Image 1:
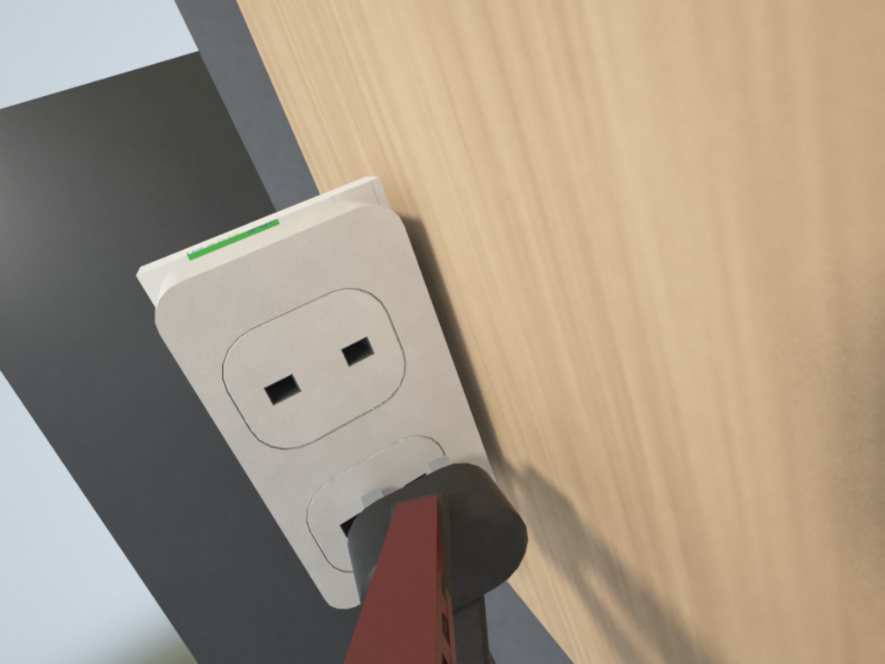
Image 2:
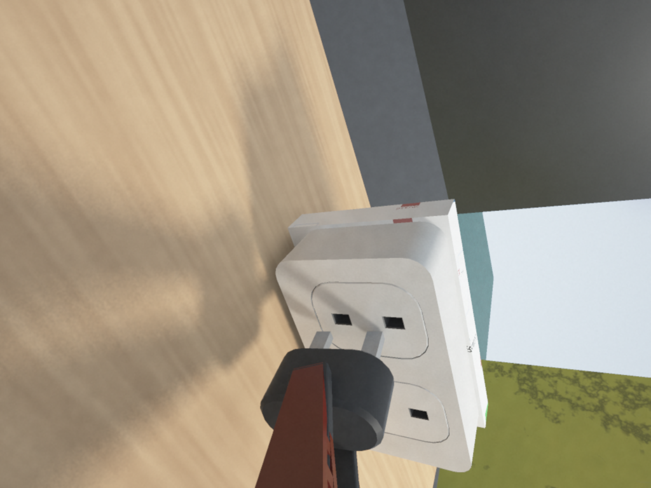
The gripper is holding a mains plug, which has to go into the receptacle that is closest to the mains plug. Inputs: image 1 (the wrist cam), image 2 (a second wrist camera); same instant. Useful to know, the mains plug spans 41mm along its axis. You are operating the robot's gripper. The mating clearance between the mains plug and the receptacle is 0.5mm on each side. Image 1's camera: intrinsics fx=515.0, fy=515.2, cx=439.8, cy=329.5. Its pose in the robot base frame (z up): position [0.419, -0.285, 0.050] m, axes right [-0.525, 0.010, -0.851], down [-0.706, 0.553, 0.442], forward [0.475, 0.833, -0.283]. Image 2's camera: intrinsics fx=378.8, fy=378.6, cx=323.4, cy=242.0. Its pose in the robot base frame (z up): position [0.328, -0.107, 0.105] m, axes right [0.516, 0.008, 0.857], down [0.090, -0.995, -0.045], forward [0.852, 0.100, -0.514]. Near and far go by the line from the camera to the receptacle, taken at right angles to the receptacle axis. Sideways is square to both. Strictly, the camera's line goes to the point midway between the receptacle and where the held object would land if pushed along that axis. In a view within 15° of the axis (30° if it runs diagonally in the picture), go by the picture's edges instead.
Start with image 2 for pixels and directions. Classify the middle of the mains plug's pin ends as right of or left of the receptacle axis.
Left
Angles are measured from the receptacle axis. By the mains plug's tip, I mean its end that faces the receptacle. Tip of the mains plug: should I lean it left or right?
Right.
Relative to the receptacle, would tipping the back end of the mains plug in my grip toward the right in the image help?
No
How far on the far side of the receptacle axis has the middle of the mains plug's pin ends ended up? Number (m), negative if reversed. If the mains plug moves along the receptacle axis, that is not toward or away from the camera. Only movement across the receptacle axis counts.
0.0096
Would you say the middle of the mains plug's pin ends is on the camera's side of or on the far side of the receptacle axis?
Far side
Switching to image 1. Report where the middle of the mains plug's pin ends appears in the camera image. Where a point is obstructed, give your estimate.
[406, 479]
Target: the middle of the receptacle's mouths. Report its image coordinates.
[387, 504]
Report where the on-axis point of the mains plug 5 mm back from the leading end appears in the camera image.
[410, 488]
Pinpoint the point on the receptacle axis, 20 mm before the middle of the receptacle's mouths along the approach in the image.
[411, 545]
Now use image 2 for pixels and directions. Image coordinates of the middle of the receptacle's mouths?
[366, 321]
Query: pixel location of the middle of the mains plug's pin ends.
[350, 334]
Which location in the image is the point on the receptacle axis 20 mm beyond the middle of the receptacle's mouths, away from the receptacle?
[347, 358]
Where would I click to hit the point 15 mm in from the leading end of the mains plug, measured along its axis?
[339, 363]
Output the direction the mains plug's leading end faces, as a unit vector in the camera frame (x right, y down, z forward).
[0.31, -0.52, 0.79]
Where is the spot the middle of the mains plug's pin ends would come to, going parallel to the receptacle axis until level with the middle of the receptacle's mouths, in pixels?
[351, 331]
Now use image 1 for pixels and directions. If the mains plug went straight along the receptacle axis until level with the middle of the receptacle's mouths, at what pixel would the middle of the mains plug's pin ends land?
[403, 476]
